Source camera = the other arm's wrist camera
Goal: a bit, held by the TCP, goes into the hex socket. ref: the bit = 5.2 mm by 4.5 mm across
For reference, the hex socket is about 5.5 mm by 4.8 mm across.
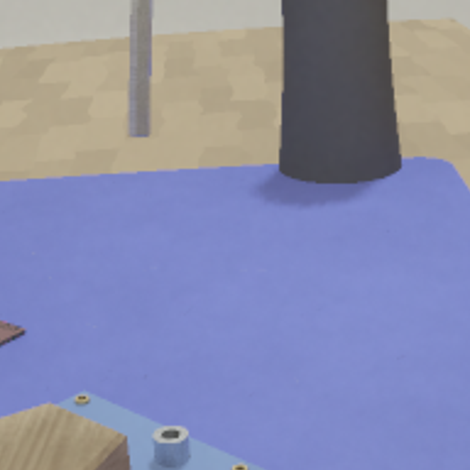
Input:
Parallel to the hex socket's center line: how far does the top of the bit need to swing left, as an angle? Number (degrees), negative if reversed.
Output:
6

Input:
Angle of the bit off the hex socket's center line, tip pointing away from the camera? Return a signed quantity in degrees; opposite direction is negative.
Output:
-7

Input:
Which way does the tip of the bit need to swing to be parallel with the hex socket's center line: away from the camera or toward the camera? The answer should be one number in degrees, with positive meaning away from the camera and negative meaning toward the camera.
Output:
7

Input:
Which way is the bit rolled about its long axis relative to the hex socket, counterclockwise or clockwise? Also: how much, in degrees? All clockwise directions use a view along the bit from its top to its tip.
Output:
Unclear from this view: somewhere between 41° clockwise and 11° counterclockwise. A closer look or another angle would help.
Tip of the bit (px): (139, 136)
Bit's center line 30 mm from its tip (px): (141, 7)
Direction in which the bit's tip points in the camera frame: [-0.03, 0.96, 0.27]
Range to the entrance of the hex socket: 28.8 cm
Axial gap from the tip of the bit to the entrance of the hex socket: 79.2 mm
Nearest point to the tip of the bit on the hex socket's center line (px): (143, 137)
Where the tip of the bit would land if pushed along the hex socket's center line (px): (166, 432)
